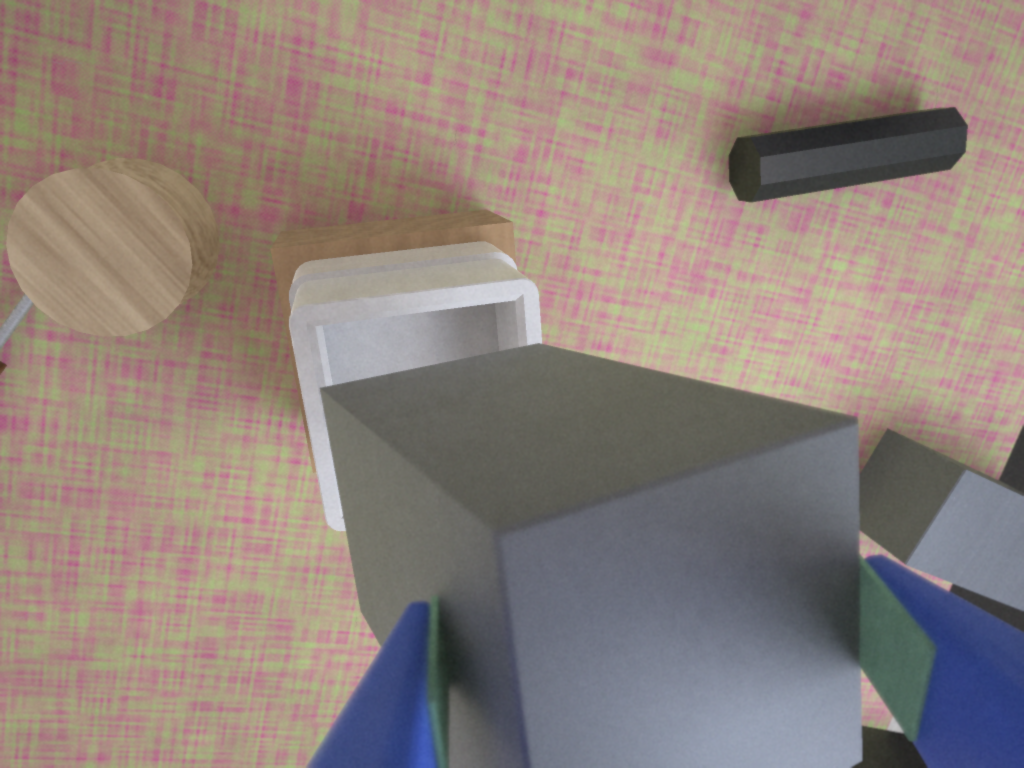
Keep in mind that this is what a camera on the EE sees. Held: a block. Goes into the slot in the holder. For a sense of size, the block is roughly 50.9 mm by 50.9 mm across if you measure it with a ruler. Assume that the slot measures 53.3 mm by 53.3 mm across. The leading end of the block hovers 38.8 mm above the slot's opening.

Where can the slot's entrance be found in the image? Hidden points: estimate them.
[430, 408]
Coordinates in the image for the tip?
[451, 472]
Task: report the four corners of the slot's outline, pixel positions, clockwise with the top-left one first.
[315, 328], [516, 301], [530, 478], [347, 511]
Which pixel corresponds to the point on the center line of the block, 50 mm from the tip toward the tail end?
[557, 552]
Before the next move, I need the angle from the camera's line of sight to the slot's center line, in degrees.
21.1°
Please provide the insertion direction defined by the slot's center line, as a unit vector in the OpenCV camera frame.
[-0.22, -0.31, 0.93]
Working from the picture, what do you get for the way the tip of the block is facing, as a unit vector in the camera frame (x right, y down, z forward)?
[-0.43, -0.16, 0.89]
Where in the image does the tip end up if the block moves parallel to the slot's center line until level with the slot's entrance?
[431, 413]
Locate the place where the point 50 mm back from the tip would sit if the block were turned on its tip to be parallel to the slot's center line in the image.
[494, 601]
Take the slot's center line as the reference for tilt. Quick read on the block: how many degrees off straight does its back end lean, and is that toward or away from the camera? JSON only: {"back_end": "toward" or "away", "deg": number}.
{"back_end": "toward", "deg": 4.1}
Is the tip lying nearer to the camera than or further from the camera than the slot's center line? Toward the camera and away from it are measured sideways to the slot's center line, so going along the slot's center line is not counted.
Further
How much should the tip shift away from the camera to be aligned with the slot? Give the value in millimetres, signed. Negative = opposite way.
-1
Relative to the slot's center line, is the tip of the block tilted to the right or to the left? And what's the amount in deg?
Left, 14.5°
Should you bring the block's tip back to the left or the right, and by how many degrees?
The right, 14.5°
